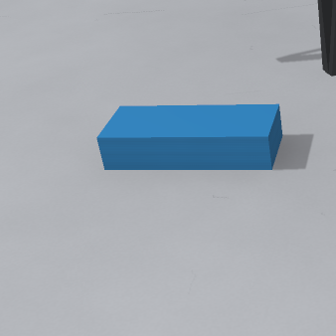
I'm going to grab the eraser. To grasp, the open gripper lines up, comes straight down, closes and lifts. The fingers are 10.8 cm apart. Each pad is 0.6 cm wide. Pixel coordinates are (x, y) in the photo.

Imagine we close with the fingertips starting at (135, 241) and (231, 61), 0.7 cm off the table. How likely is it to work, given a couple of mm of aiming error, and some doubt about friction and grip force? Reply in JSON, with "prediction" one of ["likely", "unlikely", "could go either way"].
{"prediction": "likely"}
